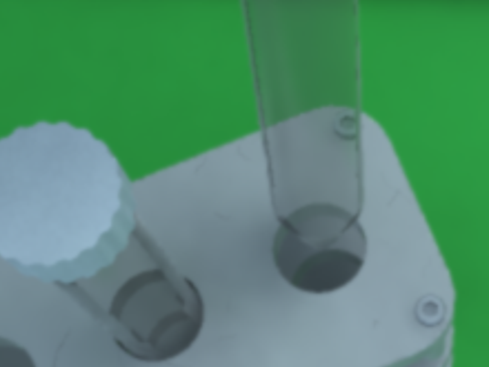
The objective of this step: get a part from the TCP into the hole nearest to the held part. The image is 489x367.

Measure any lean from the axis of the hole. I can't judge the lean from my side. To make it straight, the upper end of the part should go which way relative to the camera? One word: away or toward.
toward

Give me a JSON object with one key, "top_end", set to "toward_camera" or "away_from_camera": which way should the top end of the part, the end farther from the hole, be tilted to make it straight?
{"top_end": "toward_camera"}

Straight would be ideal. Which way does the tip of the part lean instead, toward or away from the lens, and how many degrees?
Toward the lens, 11.9°

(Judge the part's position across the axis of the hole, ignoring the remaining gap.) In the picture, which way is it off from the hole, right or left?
right

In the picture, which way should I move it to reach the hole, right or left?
left

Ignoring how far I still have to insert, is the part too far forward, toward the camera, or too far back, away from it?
It's too far back.

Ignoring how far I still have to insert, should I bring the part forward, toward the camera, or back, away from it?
I should bring it forward.

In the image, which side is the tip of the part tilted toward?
Left

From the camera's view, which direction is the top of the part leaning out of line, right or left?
Right

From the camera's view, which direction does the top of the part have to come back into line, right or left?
Left
